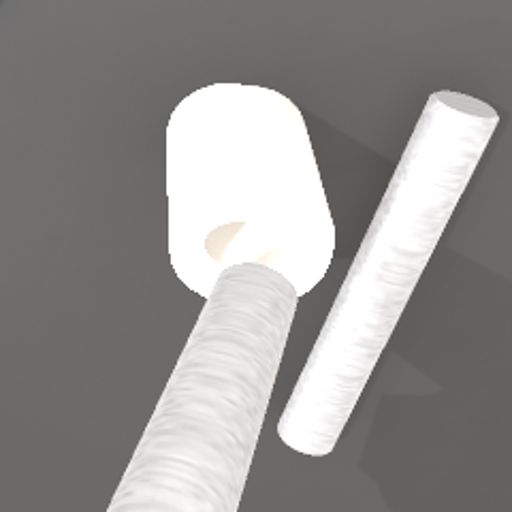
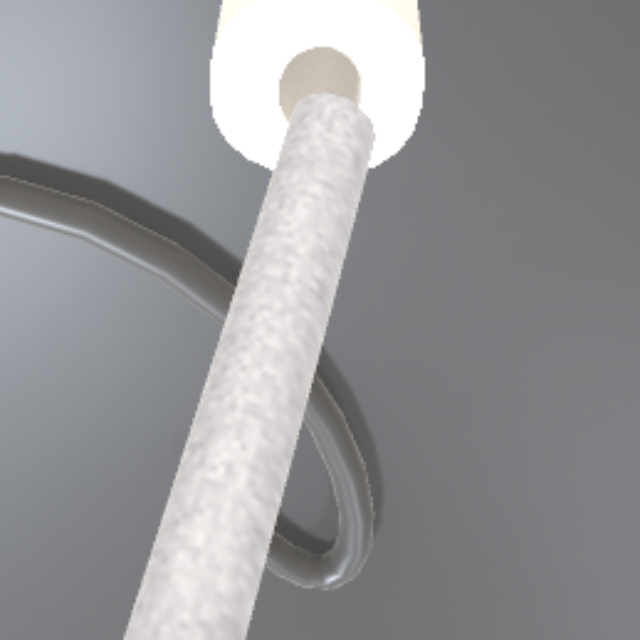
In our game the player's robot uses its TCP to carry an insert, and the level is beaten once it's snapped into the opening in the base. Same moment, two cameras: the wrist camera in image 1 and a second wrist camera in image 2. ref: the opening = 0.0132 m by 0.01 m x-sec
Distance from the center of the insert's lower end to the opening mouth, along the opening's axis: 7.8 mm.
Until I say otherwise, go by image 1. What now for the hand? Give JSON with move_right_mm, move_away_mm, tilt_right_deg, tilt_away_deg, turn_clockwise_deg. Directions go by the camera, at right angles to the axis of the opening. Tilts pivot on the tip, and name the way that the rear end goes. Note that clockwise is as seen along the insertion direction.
{"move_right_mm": -1.0, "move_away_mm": -2.0, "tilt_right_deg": 14, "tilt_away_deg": 16, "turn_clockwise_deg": 4}
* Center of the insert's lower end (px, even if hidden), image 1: (257, 289)
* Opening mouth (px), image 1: (244, 247)
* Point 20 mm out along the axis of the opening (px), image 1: (257, 337)
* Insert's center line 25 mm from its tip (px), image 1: (224, 375)
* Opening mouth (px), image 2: (319, 95)
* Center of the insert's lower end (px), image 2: (334, 123)
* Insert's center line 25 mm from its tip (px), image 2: (278, 318)
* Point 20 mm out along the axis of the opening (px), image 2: (316, 202)
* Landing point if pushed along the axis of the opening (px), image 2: (334, 85)
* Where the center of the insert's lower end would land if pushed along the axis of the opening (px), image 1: (252, 256)
